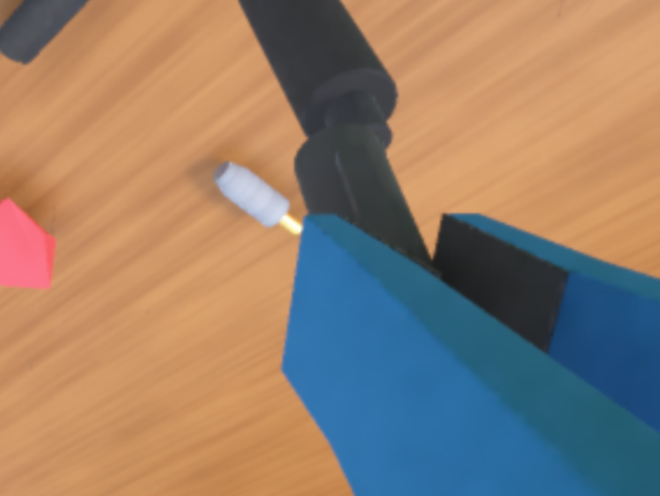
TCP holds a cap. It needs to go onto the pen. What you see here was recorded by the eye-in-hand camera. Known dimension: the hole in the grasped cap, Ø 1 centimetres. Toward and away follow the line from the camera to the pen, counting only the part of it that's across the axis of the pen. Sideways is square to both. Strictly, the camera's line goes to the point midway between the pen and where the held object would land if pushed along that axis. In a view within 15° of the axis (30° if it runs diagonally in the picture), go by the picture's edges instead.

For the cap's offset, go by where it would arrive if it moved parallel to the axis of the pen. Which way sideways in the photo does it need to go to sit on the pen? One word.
right
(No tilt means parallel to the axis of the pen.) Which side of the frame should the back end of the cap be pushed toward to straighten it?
Right
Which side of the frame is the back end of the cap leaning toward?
Left
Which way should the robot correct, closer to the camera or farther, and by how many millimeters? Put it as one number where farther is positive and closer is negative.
+17 mm
